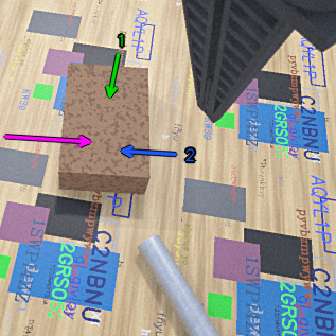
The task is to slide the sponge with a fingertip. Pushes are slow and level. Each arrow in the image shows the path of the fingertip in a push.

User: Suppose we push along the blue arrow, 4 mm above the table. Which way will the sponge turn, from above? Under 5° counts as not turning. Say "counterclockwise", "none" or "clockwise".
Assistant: clockwise
